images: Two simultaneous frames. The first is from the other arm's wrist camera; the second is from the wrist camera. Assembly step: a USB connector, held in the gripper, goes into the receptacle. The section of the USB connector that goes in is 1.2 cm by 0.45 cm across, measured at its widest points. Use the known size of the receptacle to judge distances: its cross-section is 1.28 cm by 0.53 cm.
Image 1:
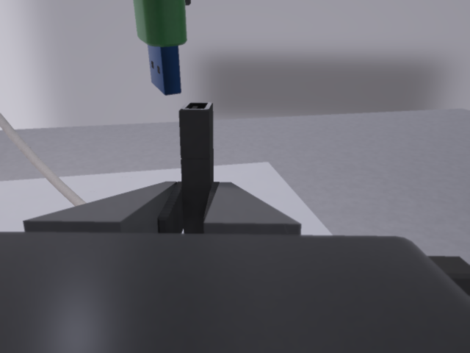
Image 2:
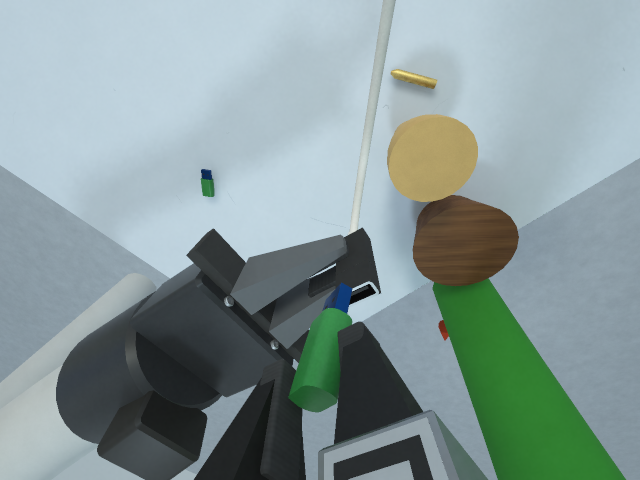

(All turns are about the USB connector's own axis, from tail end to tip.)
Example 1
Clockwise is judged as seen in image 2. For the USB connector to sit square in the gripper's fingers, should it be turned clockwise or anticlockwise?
Clockwise

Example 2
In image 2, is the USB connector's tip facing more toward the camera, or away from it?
Away
